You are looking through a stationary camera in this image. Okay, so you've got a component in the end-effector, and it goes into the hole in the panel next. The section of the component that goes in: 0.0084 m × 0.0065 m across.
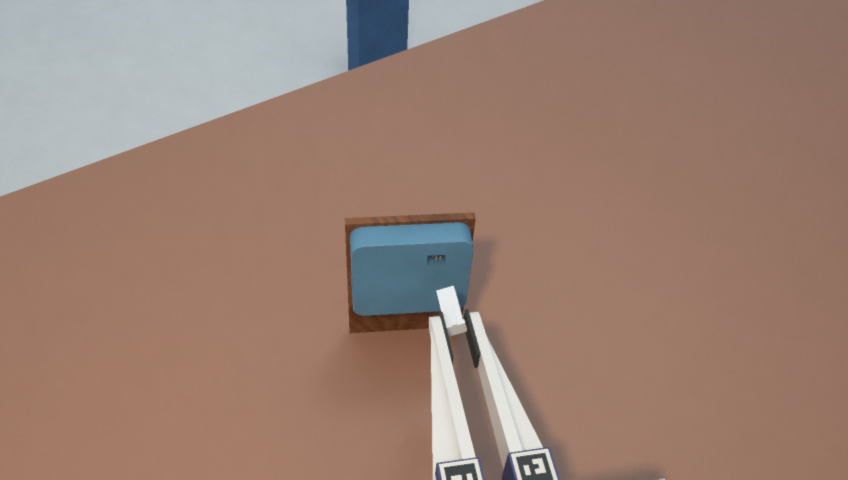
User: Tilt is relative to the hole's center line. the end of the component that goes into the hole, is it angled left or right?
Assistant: left
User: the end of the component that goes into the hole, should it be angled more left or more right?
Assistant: right
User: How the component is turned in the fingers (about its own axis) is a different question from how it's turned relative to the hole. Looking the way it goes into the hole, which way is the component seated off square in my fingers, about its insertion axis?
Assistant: Counterclockwise
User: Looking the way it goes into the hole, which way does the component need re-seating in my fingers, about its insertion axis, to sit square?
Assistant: Clockwise
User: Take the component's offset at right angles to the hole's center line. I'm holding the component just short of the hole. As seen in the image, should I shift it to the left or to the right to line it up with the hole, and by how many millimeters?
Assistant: To the left, 2 mm
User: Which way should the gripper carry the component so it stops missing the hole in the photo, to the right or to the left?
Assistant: It should carry it to the left.
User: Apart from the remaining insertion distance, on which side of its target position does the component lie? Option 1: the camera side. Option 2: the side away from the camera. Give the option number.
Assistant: 2
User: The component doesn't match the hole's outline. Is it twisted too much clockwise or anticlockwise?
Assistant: anticlockwise
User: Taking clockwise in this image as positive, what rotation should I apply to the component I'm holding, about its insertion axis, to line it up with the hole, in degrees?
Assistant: +17°
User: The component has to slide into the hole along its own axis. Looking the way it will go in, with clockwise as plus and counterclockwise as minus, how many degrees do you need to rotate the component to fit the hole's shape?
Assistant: +17°
